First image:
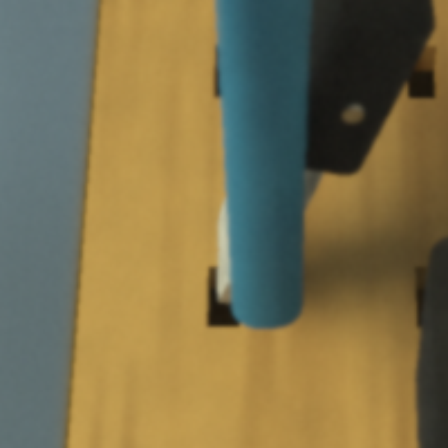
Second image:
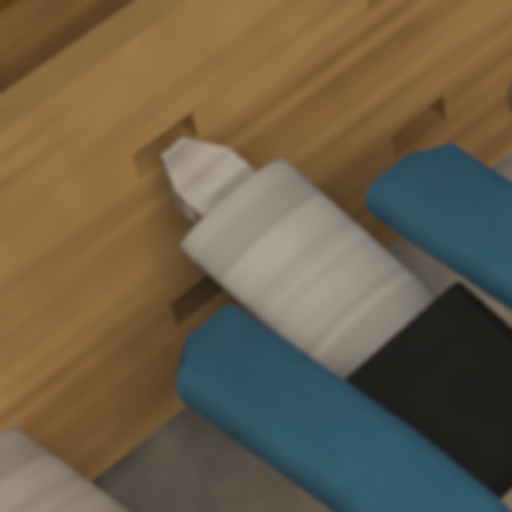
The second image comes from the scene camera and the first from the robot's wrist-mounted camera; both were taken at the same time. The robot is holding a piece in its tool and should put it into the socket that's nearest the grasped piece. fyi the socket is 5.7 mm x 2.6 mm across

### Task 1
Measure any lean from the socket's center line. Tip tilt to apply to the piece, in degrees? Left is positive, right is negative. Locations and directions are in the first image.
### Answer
-18°
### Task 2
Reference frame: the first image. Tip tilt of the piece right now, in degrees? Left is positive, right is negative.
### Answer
+18°
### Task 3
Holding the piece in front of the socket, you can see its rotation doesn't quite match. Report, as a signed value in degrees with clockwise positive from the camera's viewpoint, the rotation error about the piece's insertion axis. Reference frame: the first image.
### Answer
-3 degrees
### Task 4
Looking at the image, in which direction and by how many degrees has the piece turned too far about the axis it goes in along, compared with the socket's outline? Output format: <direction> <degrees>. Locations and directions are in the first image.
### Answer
counterclockwise 3
